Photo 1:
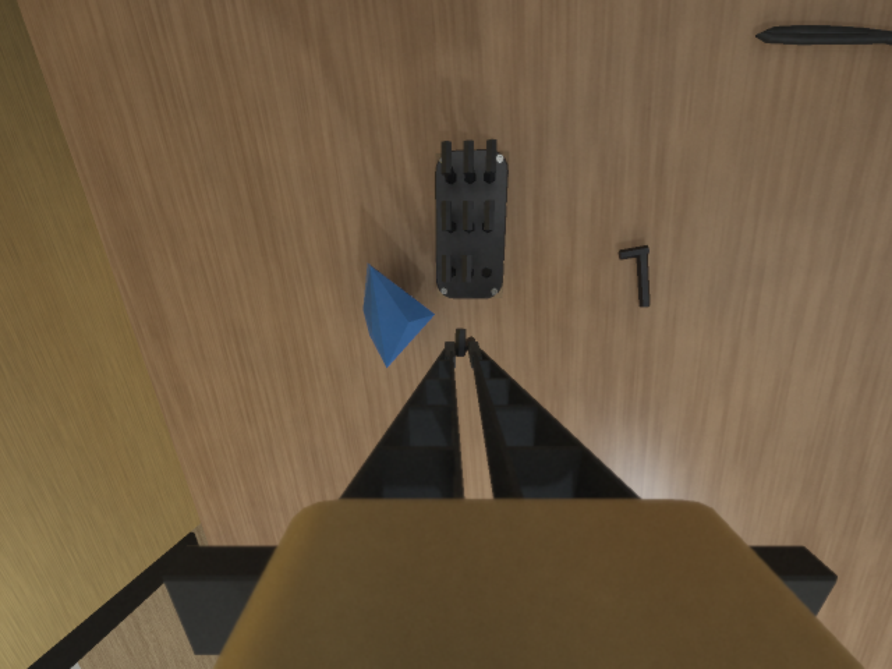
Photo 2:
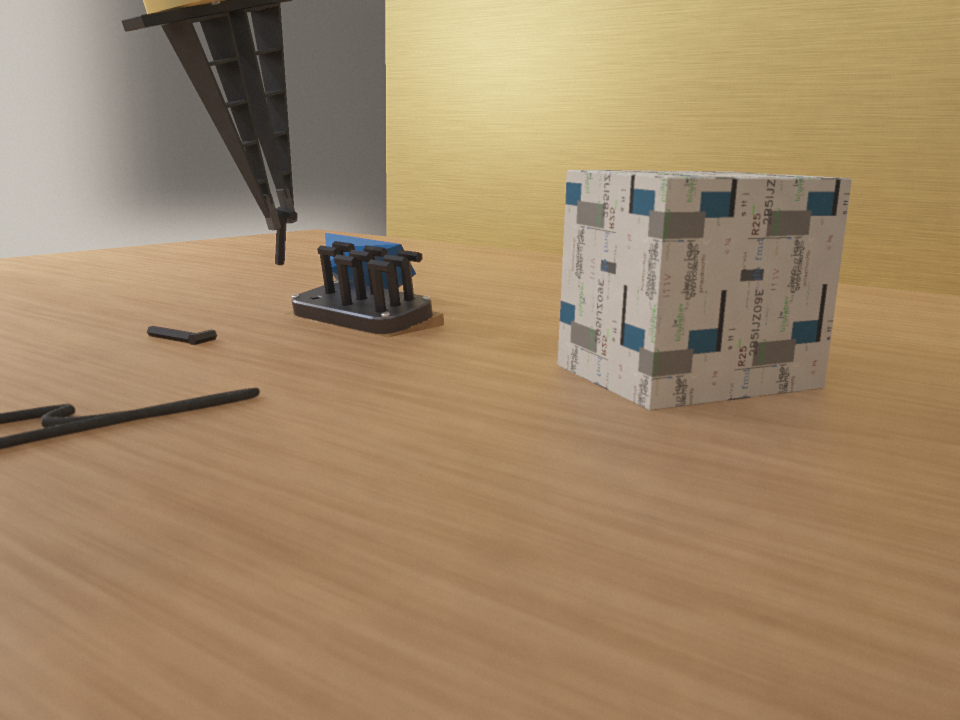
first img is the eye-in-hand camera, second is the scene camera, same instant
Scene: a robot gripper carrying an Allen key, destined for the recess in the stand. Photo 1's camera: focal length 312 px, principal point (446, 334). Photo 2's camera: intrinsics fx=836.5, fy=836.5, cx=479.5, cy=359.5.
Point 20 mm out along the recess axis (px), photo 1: (486, 275)
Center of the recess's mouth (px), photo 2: (315, 297)
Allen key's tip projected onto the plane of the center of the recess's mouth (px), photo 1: (471, 334)
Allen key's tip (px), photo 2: (279, 264)
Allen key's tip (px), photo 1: (471, 340)
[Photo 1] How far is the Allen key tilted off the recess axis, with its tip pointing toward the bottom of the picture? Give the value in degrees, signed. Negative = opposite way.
8
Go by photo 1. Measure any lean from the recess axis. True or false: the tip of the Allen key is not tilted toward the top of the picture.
True
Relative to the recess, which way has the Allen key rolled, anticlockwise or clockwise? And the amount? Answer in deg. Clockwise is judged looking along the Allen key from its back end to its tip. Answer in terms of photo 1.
Unclear from this view: probably between 24 degrees clockwise and 10 degrees anticlockwise. A closer look or another angle would help.
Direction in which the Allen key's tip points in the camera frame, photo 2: [-0.13, 0.94, 0.33]
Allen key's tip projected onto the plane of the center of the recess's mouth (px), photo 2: (283, 285)
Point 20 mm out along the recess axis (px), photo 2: (310, 265)
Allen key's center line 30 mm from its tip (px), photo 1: (461, 349)
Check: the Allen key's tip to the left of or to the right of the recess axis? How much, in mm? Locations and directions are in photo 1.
Left, 8.3 mm
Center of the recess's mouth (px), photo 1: (486, 272)
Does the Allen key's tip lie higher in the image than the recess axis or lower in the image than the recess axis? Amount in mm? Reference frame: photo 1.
Lower, 42.0 mm
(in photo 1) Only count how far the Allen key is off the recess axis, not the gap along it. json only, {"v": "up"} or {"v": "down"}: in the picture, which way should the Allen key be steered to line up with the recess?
{"v": "up"}
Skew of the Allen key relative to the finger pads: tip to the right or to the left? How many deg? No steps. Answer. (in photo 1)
Right, 15 degrees
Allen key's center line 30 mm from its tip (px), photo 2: (281, 217)
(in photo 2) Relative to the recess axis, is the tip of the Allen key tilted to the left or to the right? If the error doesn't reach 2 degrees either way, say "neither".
Left
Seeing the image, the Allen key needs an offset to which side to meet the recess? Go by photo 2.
The right
